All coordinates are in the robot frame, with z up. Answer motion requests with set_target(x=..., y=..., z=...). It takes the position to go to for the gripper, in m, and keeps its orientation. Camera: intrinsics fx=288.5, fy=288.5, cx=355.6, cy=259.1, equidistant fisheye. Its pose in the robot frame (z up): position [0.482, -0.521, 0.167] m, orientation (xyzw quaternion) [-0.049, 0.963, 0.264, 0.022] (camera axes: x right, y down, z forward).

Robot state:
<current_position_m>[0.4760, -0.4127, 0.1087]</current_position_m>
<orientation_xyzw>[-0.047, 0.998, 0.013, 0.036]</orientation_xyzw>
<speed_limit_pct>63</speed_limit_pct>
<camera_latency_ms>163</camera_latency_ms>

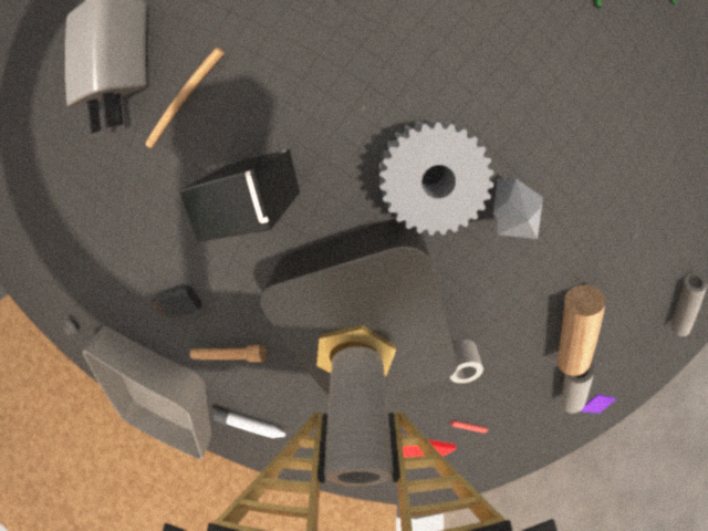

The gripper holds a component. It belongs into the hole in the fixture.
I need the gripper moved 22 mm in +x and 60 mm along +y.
set_target(x=0.4980, y=-0.3527, z=0.1087)
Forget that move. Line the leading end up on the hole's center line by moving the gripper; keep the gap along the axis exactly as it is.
set_target(x=0.4776, y=-0.4125, z=0.1087)
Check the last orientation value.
[-0.047, 0.998, 0.013, 0.036]
